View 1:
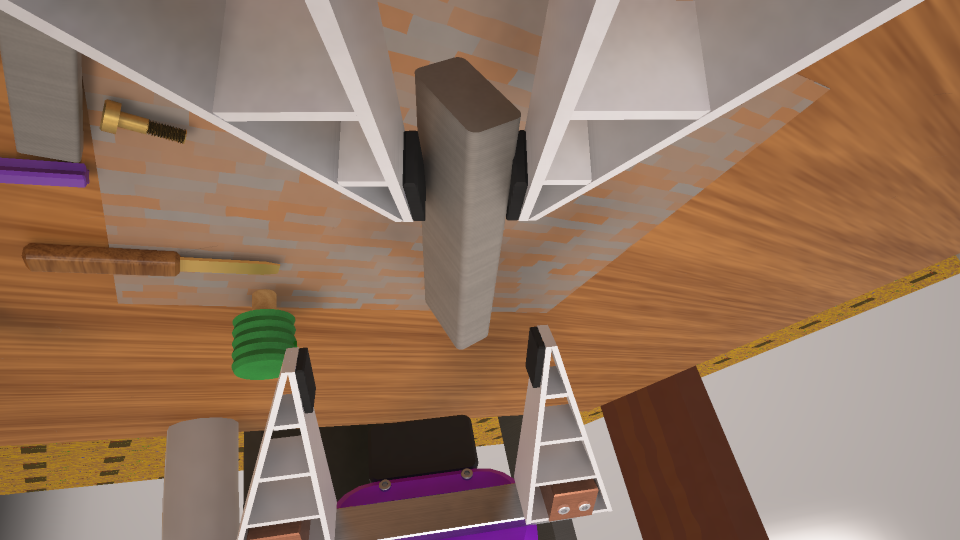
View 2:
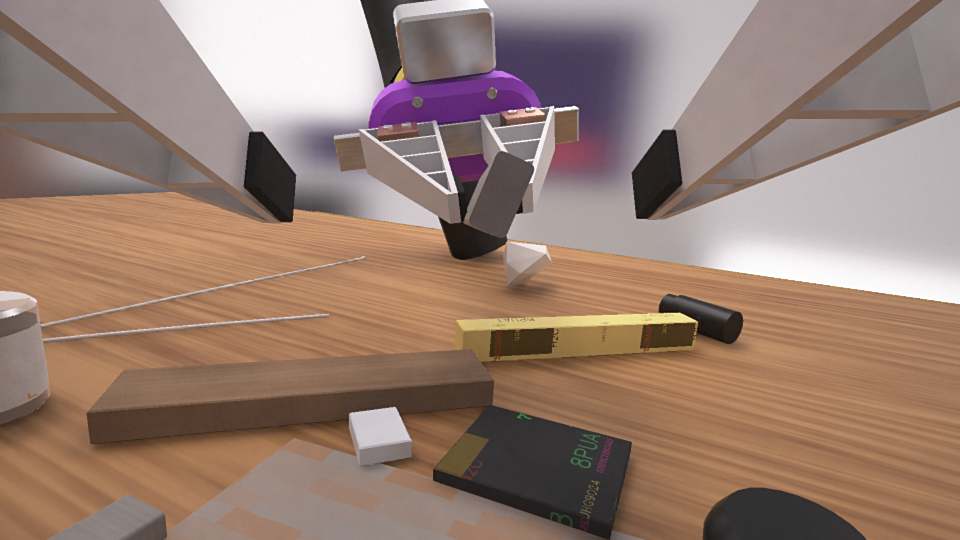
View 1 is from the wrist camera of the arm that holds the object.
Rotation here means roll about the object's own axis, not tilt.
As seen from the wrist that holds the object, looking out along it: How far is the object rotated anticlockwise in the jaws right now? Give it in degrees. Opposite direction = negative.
+31
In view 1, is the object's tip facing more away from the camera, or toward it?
Away
